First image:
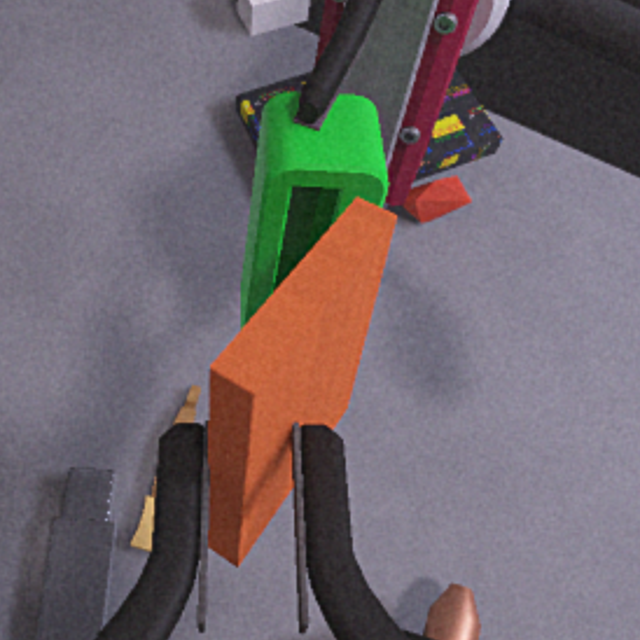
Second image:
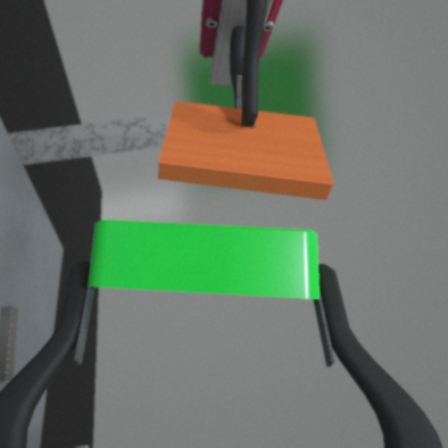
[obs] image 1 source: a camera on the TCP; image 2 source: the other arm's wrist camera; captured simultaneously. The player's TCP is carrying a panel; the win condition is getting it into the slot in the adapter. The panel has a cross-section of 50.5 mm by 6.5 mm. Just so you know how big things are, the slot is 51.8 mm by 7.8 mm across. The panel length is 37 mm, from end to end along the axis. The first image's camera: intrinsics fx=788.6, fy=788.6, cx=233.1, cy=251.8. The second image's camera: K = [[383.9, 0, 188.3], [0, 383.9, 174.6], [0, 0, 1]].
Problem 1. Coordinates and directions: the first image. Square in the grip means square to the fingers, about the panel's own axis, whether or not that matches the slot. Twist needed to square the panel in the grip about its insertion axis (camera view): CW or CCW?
CCW

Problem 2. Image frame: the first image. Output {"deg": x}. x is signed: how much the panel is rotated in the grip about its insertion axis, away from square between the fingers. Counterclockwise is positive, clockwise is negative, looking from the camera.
{"deg": -1.6}

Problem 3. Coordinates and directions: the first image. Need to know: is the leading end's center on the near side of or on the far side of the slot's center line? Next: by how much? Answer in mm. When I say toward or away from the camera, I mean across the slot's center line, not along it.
near side, 9 mm

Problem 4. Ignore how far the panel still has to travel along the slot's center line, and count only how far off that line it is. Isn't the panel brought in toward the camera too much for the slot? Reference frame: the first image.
Yes

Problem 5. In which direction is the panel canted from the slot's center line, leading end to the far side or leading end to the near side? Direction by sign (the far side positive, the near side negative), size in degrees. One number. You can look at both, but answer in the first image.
10.7

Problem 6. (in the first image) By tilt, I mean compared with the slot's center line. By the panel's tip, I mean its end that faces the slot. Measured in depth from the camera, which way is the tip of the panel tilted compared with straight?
Away from the camera

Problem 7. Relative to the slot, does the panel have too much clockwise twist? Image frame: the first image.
No.

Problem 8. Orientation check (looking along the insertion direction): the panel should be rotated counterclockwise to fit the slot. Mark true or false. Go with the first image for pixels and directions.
False

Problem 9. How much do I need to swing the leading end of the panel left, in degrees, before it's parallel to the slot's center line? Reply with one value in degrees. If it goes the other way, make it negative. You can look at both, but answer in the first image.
33.0

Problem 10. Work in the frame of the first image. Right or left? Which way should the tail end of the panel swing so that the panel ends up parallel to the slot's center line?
right

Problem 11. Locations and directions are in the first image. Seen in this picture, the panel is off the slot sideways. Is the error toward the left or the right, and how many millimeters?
Toward the right, 9 mm

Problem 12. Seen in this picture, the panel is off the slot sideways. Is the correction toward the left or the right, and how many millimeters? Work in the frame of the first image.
Toward the left, 9 mm
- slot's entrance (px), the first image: (295, 284)
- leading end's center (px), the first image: (352, 315)
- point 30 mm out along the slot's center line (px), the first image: (303, 432)
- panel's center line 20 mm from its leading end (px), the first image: (289, 399)
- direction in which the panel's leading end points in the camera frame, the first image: [0.57, -0.59, 0.58]
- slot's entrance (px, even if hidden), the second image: (206, 230)
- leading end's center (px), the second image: (243, 181)
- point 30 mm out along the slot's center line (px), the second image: (209, 137)
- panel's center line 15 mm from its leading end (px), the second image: (243, 151)
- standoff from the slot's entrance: 14 mm
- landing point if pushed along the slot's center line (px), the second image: (243, 228)
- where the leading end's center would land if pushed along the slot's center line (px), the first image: (345, 252)

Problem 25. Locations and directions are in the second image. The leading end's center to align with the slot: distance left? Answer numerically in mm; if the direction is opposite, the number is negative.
11
